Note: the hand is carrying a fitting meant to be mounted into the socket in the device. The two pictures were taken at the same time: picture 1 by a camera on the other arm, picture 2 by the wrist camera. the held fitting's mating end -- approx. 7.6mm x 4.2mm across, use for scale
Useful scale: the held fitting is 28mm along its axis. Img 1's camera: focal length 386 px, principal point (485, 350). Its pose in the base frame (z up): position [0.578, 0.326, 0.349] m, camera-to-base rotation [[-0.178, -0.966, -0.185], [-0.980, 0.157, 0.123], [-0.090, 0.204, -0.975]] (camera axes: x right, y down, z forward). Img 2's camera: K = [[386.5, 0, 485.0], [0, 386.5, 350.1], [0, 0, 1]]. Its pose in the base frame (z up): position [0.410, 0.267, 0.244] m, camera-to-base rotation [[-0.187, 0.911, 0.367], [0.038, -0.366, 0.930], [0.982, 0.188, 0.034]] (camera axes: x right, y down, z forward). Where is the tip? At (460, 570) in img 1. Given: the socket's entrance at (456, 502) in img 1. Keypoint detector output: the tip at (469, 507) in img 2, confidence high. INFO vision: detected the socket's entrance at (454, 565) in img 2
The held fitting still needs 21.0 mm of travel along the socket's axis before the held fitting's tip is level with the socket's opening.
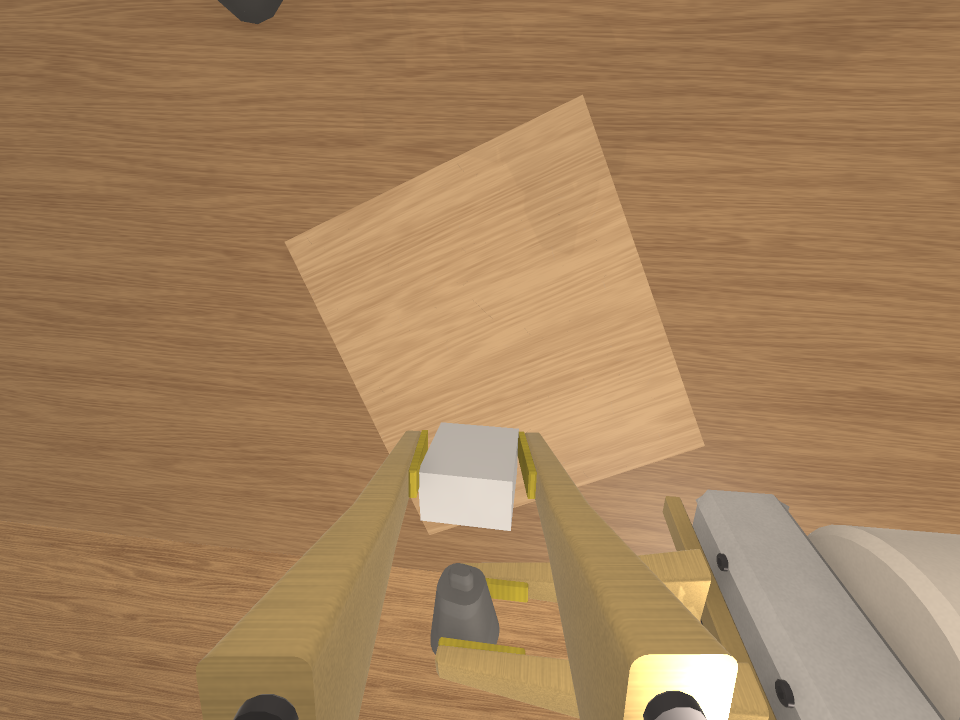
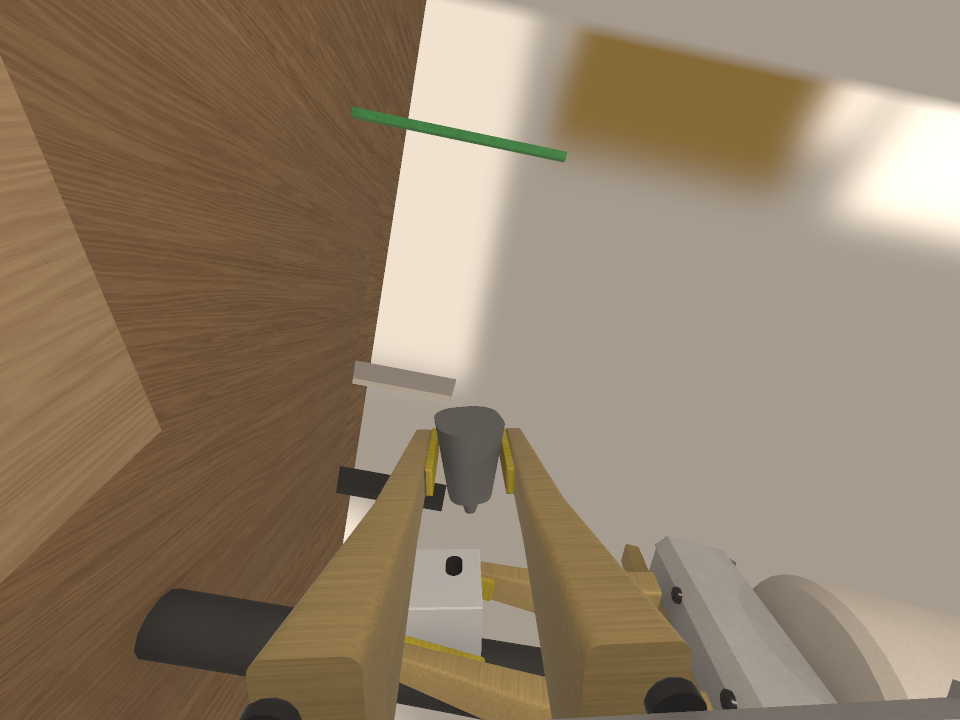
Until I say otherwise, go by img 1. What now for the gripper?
Tilt the fitting's rear end 2° left, pivoting on its tip. Turn it 11° clockwise, as seen from its rear end. Move the fitting 1 mm left and 4 mm away from the camera. Then push it straight in.
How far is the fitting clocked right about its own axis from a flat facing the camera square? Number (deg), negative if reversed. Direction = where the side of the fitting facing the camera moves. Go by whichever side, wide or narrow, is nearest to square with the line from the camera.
-27
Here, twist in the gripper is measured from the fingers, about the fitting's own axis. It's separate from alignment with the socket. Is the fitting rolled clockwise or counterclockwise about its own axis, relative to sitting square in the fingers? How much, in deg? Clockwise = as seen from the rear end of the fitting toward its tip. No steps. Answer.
Counterclockwise, 11°
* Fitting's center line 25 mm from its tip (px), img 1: (464, 626)
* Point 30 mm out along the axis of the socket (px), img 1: (458, 578)
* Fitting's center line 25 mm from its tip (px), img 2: (468, 430)
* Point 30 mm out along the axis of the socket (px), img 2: (456, 477)
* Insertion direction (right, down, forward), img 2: [-0.03, 0.98, 0.18]
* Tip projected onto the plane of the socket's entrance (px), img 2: (467, 569)
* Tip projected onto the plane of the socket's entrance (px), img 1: (458, 513)
